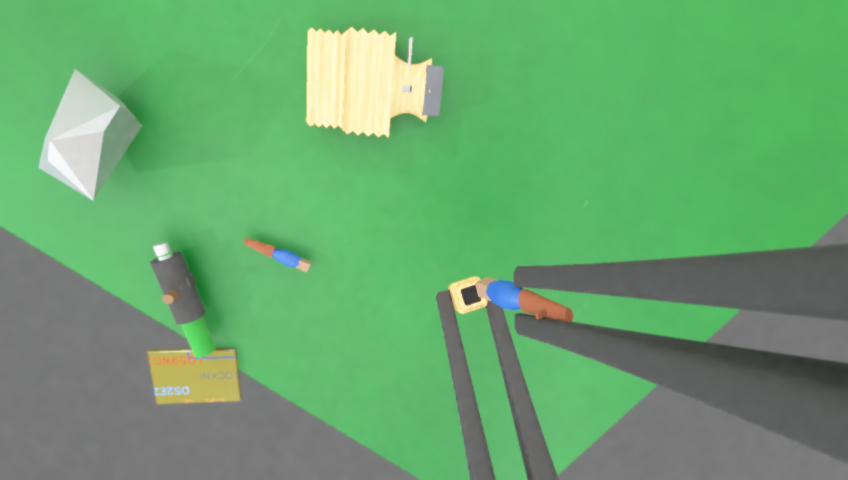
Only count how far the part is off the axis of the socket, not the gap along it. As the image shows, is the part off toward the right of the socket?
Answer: Yes
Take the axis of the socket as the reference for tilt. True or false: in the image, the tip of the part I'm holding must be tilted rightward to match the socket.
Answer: True
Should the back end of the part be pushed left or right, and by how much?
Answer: Left, 24°
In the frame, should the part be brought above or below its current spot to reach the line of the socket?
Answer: Below
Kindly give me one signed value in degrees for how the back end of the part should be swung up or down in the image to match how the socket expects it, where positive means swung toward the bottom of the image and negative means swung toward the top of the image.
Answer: -10°
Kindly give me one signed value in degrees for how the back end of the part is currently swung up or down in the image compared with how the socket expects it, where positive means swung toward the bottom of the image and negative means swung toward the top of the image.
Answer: +10°
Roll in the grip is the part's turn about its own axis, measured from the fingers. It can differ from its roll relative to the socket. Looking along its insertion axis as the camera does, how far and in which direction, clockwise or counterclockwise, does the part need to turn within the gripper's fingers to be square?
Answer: It needs to turn 19° clockwise in the fingers.
